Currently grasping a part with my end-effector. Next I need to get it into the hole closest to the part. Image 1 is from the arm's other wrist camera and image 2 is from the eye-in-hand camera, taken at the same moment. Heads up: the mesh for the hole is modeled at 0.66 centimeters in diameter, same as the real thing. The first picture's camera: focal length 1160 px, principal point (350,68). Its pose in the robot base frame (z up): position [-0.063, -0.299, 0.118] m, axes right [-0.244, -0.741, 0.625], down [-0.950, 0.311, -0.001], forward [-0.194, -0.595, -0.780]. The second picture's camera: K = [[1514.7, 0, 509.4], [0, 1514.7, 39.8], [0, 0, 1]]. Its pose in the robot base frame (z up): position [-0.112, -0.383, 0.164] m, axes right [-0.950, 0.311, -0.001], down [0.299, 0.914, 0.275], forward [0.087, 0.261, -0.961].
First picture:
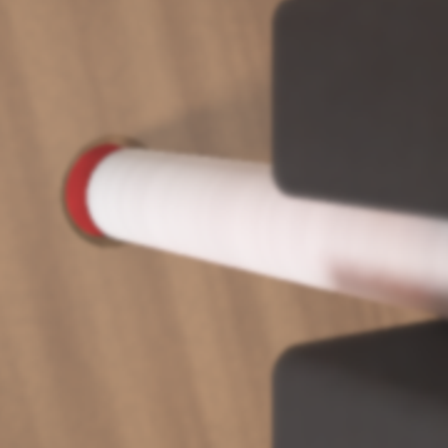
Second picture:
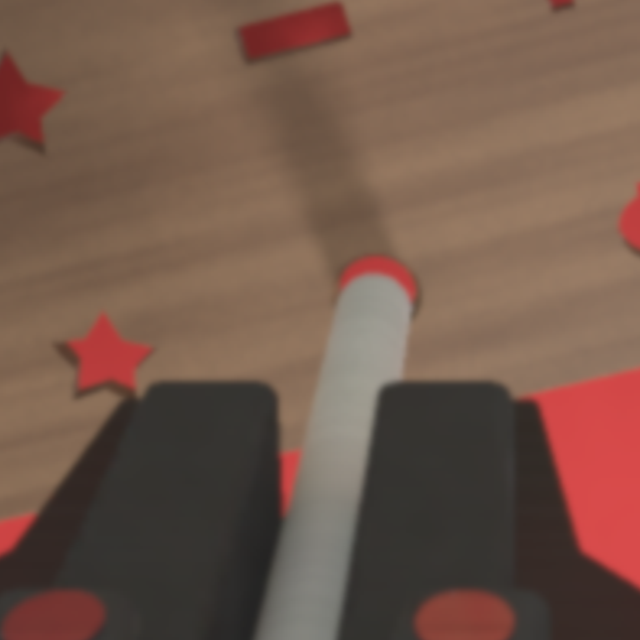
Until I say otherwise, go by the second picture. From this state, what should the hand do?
It's lined up and straight, so slide it straight in.
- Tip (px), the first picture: (129,193)
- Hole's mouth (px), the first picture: (113,191)
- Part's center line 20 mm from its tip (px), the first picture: (303,224)
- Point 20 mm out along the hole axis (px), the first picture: (279,219)
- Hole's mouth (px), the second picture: (376,295)
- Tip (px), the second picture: (374,307)
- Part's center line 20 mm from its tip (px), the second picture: (350,431)
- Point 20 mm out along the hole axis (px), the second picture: (353,414)
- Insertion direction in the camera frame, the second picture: [0.00, -0.28, 0.96]
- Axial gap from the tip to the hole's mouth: 2.3 mm
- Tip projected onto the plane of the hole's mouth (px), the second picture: (376,295)
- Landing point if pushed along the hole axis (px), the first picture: (113,191)
